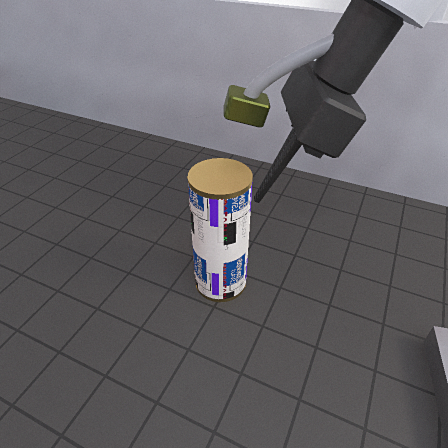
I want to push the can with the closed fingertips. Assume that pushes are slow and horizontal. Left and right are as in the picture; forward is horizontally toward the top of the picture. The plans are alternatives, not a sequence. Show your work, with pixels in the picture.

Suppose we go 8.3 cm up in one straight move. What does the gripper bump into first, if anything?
Path of the gripper's tip: (256, 200) to (261, 136)
Height above the table: 3.6 cm to 12.0 cm
Nothing is in the way.
Answer: Nothing

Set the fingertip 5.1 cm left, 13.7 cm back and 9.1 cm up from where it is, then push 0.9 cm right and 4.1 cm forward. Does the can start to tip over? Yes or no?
Center of mass: (220, 235)
Path: (206, 215) to (219, 183)
The push is 12.8 cm up, and the edge of the base is 2.6 cm past the center of mass.
Tipping takes table friction over about 0.2, and most tables have more.
Answer: Yes
